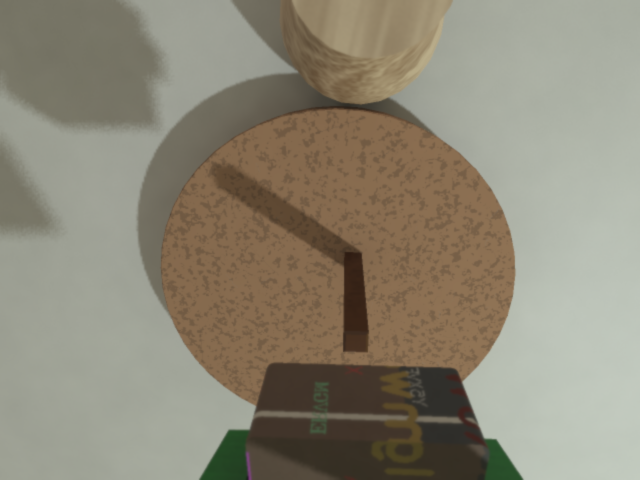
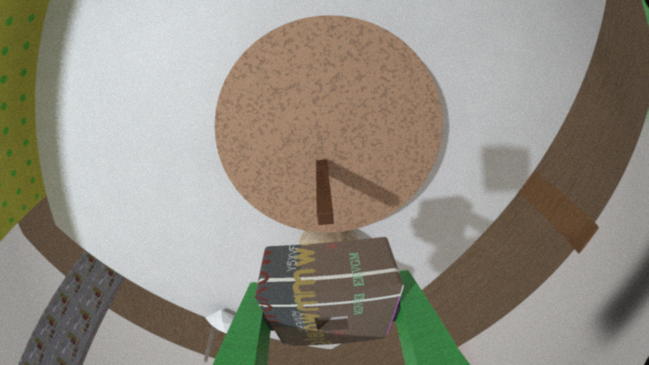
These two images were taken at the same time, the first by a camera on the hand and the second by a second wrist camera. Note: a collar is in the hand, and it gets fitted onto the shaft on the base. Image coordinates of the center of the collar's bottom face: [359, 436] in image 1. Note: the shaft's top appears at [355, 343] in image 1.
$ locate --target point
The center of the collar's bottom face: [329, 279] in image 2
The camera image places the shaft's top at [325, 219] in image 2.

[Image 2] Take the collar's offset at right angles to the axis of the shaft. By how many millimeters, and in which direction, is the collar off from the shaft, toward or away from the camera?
0.7 mm away from the camera
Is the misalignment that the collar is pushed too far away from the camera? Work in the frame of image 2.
Yes
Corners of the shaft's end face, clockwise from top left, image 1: [345, 334], [366, 335], [365, 352], [345, 351]
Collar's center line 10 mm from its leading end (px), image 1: [360, 477]
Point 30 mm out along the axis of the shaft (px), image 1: [358, 418]
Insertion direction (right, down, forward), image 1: [0.05, -0.35, 0.94]
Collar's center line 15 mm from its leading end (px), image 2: [331, 313]
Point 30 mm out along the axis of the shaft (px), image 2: [328, 266]
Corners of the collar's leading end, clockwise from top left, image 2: [263, 245], [388, 235], [377, 300], [286, 307]
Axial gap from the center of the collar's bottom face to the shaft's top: 35.8 mm
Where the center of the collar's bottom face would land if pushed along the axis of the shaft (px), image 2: [325, 220]
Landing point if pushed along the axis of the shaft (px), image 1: [355, 341]
